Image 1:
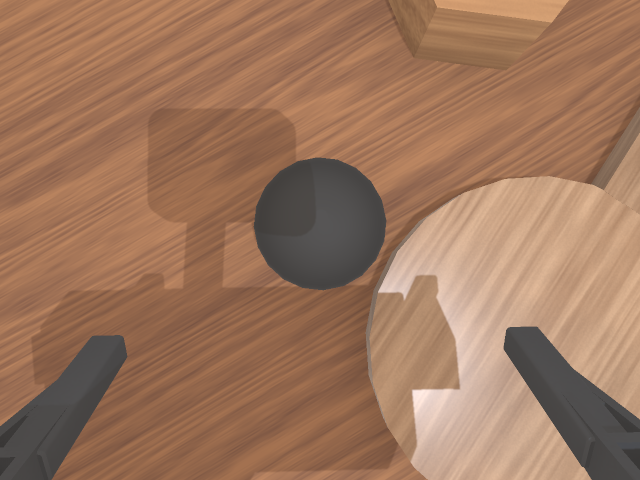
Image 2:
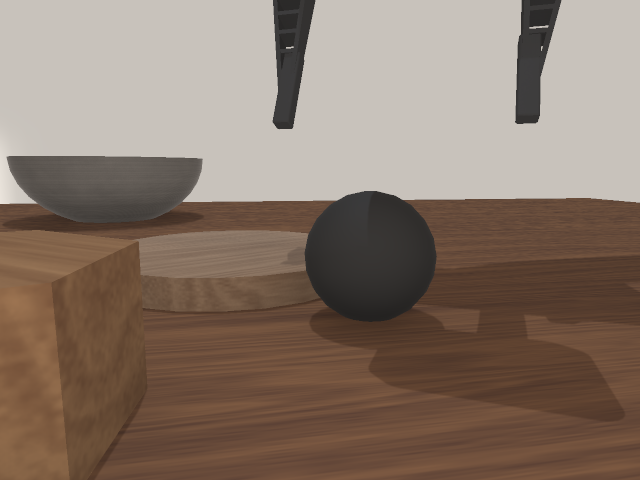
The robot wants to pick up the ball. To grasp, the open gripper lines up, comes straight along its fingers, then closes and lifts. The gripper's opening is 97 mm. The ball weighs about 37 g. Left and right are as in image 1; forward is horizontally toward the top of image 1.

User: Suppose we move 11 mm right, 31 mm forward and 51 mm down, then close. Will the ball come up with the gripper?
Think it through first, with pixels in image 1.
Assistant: Open fingertips: [214, 237] and [475, 233]
Their height above the table: 26 mm
Way in: clear.
The fingers overlap it by 21 mm from their tips.
Width at the pads: 47 mm
Once gripped, the pads press on it about 15° from head-on.
Weight: about 37 g
Center of mass: [320, 223]
The pads can hold that.
Answer: Yes

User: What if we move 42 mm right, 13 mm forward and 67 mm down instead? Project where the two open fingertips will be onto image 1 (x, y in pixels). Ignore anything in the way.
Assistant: [300, 285] and [540, 280]

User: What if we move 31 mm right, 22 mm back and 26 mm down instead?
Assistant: [258, 406] and [571, 398]
